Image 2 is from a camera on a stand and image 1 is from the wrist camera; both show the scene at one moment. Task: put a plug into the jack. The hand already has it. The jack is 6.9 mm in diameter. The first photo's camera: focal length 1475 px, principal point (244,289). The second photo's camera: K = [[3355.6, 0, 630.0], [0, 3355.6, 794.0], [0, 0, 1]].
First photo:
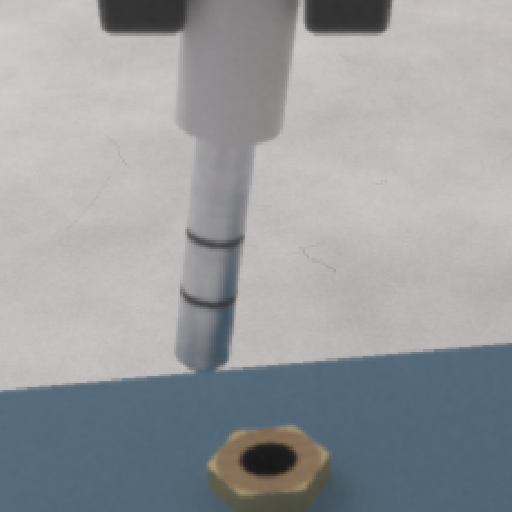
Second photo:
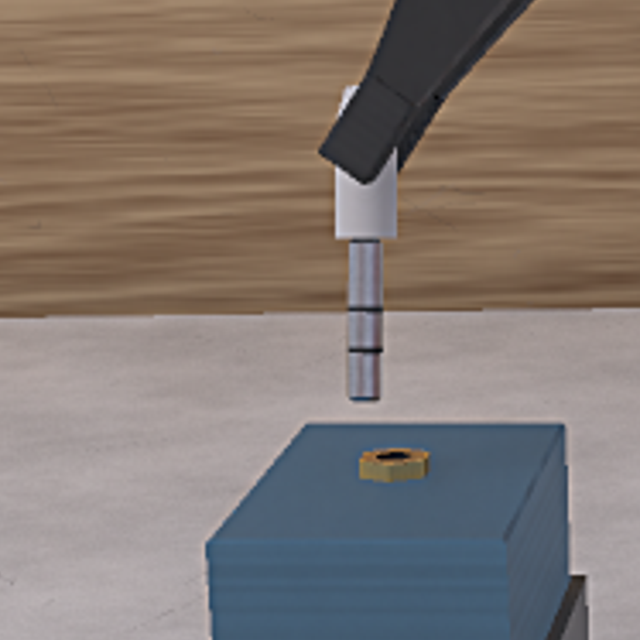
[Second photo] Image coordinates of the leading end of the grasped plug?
(365,401)
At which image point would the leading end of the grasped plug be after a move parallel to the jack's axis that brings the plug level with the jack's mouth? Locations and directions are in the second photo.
(368,464)
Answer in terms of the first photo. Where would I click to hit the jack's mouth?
(268,459)
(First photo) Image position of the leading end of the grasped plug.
(201,361)
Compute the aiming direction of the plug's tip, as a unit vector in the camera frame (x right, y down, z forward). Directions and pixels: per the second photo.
[-0.02, 0.99, 0.16]
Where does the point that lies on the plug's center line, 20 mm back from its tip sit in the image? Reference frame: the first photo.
(218,206)
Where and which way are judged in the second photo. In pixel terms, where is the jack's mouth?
(394,456)
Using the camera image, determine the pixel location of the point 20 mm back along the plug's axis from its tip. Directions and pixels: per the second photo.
(365,292)
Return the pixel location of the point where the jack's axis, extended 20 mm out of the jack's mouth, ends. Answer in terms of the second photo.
(389,351)
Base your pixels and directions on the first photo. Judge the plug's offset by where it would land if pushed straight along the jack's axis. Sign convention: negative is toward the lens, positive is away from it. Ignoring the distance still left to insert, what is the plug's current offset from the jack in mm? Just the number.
3.8
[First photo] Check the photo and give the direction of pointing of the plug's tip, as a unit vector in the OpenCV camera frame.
[-0.11, 0.85, 0.51]
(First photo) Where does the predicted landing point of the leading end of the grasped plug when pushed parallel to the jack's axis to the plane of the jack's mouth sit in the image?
(209,445)
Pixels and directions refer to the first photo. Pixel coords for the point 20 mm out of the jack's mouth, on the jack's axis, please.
(257,312)
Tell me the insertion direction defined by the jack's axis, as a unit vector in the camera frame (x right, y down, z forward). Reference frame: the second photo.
[0.02, 0.95, 0.33]
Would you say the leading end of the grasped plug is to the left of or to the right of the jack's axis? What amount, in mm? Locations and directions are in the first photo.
6.7 mm left
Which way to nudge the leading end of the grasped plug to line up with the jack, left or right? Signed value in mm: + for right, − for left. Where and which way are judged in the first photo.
6.7
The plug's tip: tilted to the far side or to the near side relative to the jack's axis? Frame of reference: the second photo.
Near side
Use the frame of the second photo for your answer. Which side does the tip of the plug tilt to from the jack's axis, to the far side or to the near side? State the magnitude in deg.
10 degrees to the near side
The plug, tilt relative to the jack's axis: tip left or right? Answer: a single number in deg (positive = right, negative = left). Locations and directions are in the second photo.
-3
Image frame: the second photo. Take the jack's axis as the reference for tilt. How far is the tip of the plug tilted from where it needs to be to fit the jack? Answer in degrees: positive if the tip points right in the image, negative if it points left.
-3°
